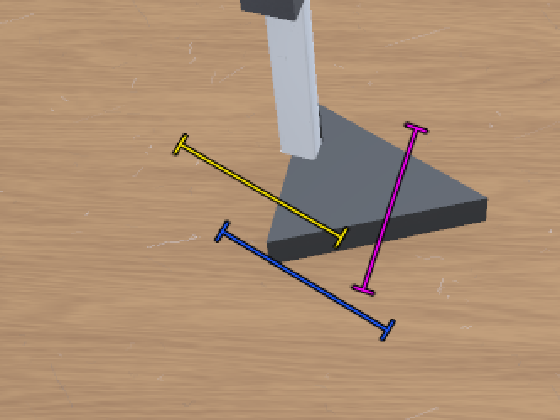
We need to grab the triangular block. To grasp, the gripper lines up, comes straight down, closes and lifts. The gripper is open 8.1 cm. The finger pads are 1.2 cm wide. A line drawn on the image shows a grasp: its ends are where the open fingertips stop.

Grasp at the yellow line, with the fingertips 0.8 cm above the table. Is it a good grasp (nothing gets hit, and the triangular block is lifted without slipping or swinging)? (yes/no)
no
